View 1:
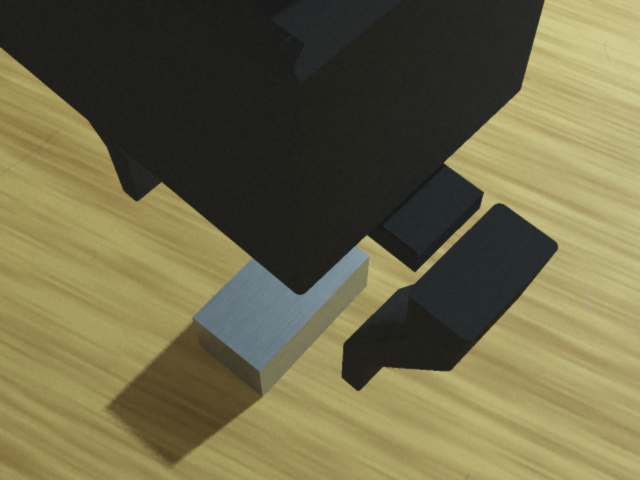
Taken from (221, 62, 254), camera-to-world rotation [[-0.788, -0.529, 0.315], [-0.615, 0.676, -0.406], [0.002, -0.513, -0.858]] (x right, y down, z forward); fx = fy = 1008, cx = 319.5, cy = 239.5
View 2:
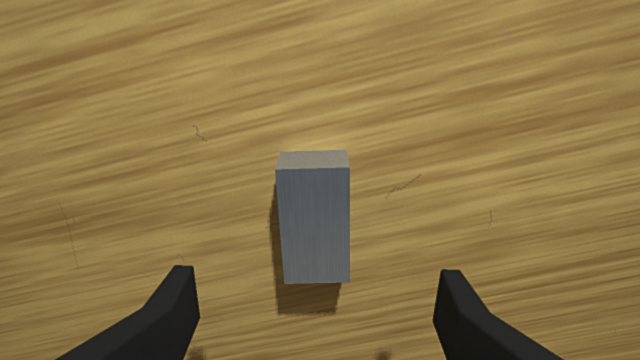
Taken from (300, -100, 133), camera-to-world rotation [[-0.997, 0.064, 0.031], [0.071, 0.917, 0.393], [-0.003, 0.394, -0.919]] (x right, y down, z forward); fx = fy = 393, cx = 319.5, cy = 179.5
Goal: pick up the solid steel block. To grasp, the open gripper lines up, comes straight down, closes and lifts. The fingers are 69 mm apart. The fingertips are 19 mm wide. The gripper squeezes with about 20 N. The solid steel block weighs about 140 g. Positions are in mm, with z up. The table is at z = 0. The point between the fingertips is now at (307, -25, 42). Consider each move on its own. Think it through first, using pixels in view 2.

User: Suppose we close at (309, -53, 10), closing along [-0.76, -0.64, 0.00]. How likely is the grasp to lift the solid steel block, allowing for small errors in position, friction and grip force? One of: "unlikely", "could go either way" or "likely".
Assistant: Open fingertips: (237, 227) and (383, 92)
Their height above the table: 10 mm
Way in: clear.
The fingers overlap it by 7 mm from their tips.
They meet a corner or a slope.
That's too steep for friction to hold.
Answer: unlikely

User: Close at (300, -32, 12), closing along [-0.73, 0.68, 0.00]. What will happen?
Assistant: Open fingertips: (255, 162) and (407, 271)
Their height above the table: 12 mm
Way in: clear.
The fingers overlap it by 5 mm from their tips.
Width at the pads: 39 mm
Once gripped, the pads press on it head-on.
Weight: about 140 g
Center of mass: (315, 217), 6 mm horizontally from the middle of where it's gripped
The pads can hold that.
Answer: It's held firmly, and lifts cleanly.
